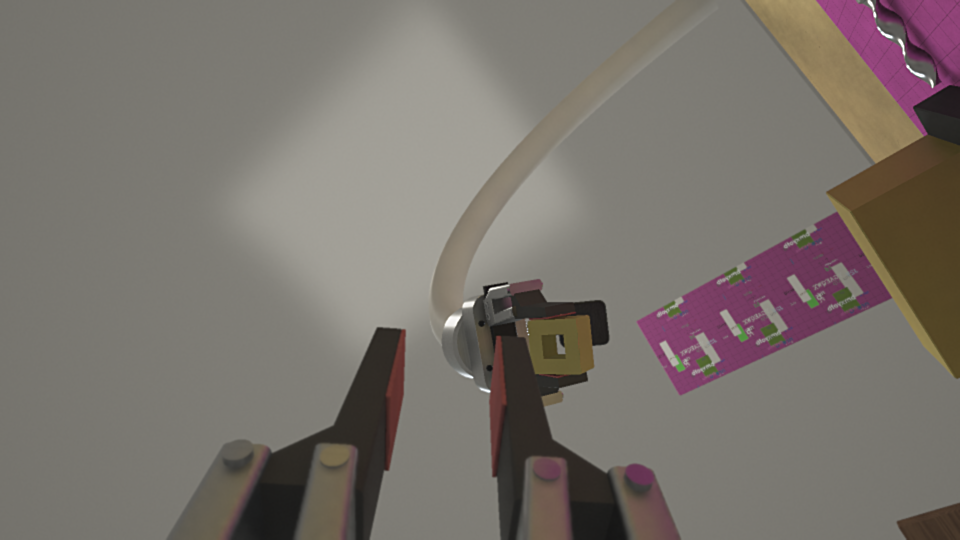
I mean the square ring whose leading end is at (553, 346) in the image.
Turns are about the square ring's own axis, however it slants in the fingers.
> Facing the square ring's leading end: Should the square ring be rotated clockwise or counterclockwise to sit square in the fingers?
counterclockwise
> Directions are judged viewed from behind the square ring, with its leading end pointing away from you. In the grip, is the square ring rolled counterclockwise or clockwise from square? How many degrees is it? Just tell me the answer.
counterclockwise, 5°
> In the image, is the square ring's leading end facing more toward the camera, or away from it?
toward
